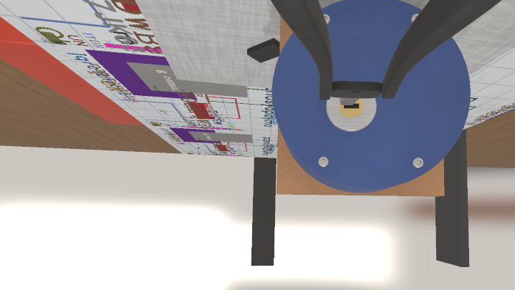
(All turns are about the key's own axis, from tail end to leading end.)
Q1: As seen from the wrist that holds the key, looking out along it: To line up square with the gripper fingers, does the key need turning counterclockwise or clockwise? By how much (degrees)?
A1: 3° counterclockwise
